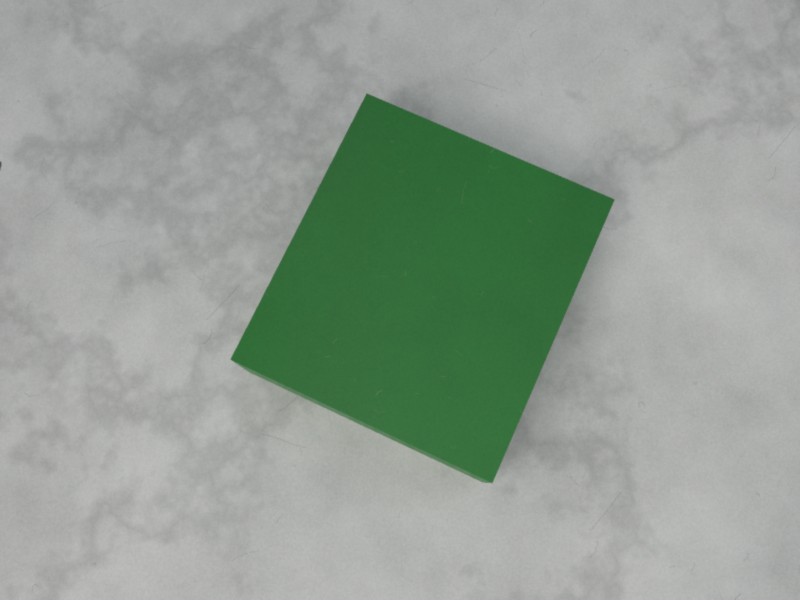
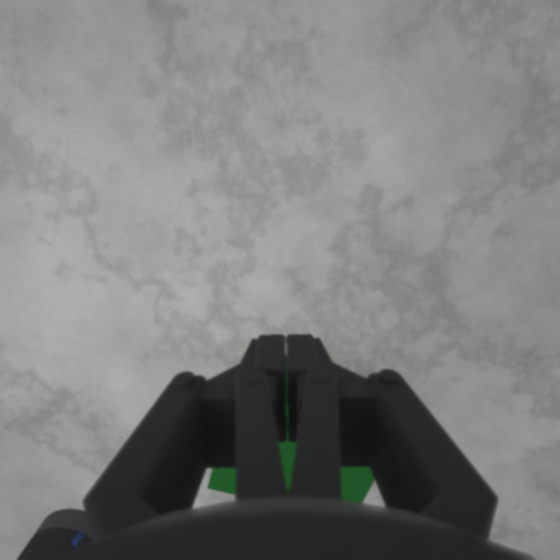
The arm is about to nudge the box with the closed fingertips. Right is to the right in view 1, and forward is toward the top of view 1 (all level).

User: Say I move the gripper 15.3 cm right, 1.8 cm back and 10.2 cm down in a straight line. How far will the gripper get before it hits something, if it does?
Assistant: About 14.2 cm
